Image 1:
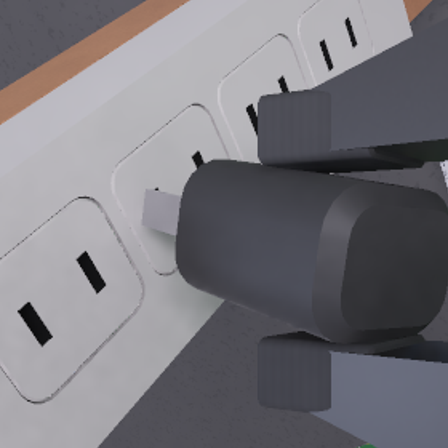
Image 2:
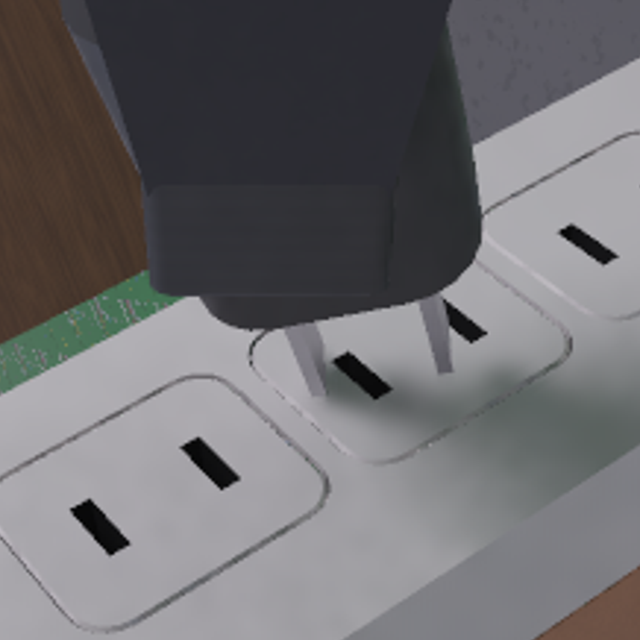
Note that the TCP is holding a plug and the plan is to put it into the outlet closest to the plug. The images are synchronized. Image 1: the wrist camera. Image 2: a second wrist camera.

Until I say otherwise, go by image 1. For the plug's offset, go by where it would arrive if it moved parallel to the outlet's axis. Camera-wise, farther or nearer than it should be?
Nearer

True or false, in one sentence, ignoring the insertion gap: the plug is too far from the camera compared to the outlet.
False, it is not too far from the camera.

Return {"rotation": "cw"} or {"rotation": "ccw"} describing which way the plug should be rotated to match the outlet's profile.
{"rotation": "ccw"}

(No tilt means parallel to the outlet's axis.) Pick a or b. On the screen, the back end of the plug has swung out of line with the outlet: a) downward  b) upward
a

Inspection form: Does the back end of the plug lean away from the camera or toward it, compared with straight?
The back end leans 13° toward the camera.

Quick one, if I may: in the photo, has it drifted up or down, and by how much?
Down, 3.8 mm

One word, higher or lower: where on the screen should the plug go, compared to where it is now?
higher

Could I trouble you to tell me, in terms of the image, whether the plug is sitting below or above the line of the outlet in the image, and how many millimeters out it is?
Below, 3.8 mm
